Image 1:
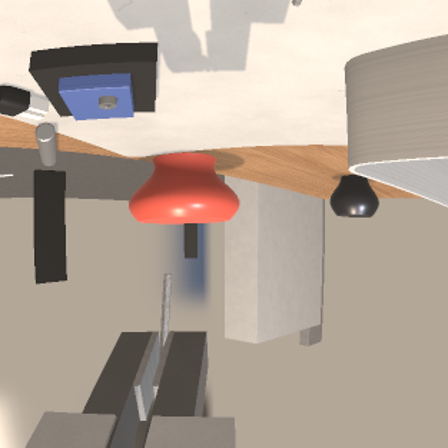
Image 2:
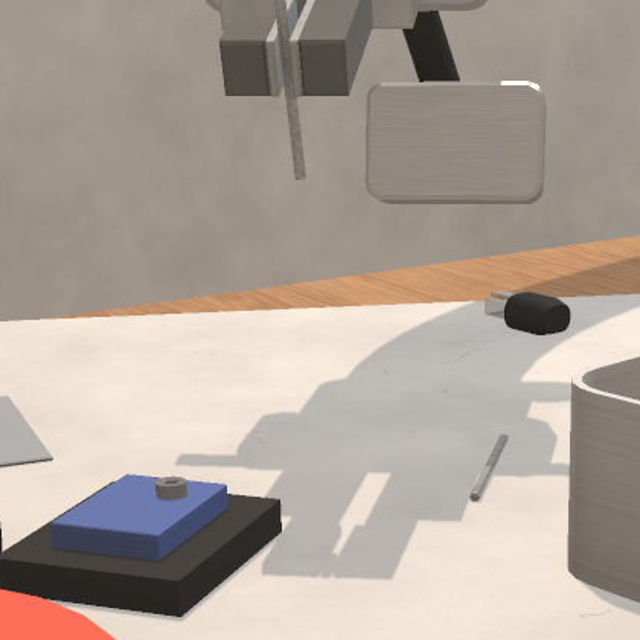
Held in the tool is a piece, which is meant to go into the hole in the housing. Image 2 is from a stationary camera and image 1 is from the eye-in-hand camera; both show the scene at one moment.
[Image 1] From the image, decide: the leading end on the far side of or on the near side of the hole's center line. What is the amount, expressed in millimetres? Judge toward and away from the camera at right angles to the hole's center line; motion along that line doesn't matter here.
near side, 34.4 mm

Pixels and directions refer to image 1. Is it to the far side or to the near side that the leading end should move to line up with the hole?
far side

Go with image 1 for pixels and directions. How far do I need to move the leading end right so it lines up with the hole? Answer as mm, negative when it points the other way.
-24.7

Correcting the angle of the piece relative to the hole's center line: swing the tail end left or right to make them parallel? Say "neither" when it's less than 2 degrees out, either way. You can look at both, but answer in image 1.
right

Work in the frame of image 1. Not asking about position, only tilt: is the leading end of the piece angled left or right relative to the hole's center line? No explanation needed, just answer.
right

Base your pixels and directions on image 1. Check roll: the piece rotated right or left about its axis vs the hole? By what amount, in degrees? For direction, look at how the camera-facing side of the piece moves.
Can't tell exactly from this view: probably between 57 degrees left and 5 degrees left. I'd look again from closer, or from another side.

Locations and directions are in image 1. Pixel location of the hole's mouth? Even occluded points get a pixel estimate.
(107, 106)

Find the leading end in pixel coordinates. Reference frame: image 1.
(168, 274)

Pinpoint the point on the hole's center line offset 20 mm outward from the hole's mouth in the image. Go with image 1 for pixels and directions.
(105, 147)

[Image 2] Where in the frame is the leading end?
(300, 178)

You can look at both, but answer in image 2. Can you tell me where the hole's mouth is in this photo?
(170, 481)

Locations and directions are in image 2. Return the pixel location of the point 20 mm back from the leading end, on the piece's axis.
(291, 100)

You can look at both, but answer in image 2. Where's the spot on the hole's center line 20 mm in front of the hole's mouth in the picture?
(166, 409)

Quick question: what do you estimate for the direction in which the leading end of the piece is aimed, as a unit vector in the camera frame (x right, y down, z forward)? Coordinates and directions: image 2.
[0.11, 0.94, 0.32]

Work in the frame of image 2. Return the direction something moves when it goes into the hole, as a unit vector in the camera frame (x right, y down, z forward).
[0.02, 0.94, 0.35]

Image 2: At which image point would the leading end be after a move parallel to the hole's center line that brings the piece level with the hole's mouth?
(310, 454)

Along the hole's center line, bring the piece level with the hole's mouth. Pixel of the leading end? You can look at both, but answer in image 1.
(170, 75)

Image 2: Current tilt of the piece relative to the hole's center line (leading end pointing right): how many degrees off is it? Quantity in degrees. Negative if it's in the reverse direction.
5

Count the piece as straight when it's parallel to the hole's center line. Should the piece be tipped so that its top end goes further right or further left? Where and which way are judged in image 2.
right
